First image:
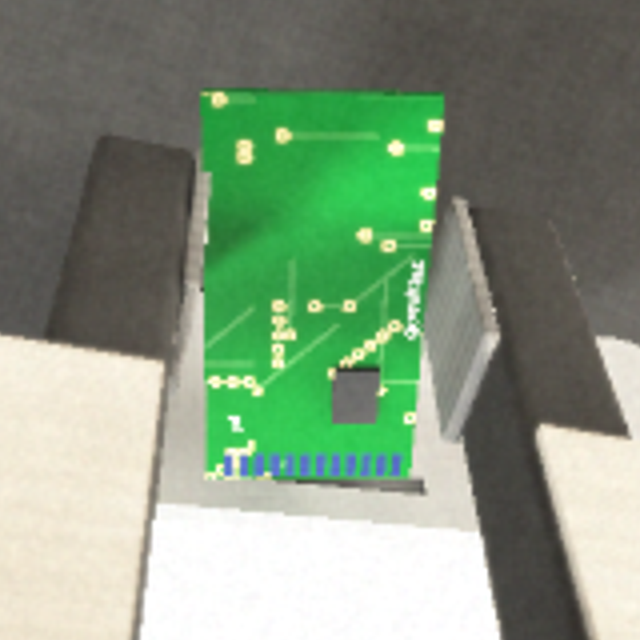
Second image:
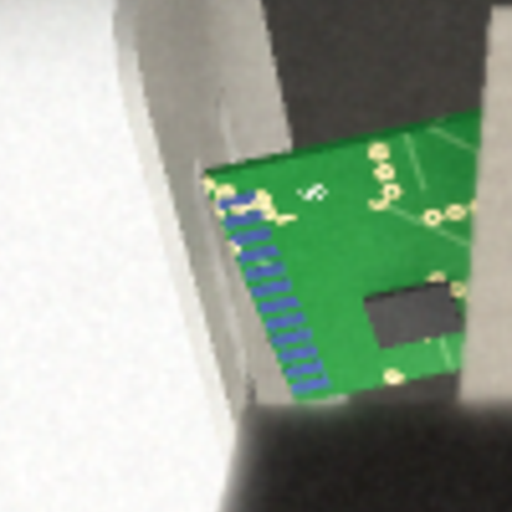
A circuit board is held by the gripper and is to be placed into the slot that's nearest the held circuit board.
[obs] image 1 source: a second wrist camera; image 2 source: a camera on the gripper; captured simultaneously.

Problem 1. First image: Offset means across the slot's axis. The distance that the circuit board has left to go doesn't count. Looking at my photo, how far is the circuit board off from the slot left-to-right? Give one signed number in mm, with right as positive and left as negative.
-2 mm

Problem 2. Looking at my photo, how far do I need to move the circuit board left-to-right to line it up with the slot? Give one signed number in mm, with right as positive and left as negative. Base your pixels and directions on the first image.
+2 mm

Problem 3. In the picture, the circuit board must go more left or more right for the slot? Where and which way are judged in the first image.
More right

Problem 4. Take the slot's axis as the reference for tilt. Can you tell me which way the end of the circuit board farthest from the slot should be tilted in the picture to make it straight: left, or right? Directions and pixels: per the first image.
Right

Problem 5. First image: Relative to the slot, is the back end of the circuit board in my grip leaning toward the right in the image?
No

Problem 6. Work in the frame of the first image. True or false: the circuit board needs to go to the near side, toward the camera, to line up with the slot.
False

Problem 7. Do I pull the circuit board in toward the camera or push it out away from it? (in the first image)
Push it out away from the camera, 4 mm.

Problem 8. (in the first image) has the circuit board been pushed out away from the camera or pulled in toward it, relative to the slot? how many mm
pulled in toward the camera, 4 mm
